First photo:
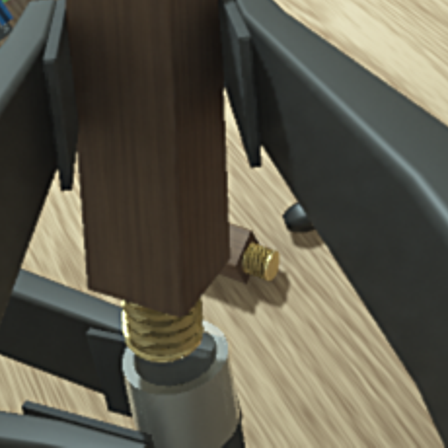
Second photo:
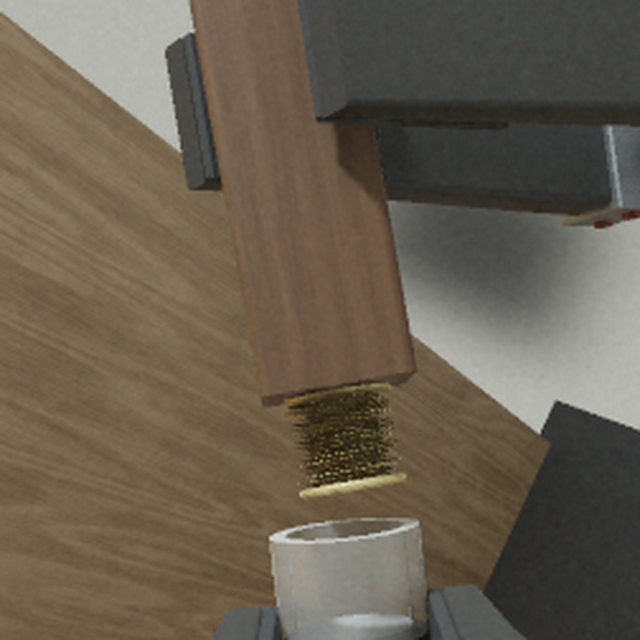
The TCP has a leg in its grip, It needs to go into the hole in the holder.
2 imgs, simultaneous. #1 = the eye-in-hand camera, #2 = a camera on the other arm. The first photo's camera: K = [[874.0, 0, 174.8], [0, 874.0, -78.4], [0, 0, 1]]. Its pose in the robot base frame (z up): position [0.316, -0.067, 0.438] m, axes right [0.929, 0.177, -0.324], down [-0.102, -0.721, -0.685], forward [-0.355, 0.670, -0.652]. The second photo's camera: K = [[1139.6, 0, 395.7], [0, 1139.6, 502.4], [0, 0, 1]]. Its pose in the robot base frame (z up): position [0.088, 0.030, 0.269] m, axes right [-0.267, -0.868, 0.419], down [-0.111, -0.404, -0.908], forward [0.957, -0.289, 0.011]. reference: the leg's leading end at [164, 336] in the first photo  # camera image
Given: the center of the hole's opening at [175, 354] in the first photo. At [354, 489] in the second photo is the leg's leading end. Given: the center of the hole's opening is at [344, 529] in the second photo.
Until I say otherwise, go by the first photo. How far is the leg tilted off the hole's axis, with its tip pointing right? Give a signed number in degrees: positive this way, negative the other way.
-7

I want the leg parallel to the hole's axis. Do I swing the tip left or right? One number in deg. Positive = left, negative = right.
-7

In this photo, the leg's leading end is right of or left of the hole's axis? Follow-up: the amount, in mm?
Left, 1.5 mm

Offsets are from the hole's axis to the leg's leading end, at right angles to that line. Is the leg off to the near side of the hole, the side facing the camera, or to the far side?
near

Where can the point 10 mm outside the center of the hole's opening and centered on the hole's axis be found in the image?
[166, 311]

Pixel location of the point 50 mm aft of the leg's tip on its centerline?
[150, 99]

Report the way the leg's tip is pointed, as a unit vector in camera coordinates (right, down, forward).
[0.05, 0.98, 0.21]

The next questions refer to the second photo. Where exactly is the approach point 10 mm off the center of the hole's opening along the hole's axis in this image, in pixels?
[337, 460]

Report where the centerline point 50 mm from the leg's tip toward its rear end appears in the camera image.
[291, 140]

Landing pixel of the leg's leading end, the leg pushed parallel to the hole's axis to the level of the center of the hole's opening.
[358, 528]

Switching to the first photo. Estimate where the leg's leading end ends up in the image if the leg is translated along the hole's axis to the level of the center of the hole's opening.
[168, 360]

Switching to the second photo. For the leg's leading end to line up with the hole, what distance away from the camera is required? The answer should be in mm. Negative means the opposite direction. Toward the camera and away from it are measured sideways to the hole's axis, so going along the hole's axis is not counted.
0.3

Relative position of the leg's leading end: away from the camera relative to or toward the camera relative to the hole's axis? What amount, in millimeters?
Toward, 0.3 mm
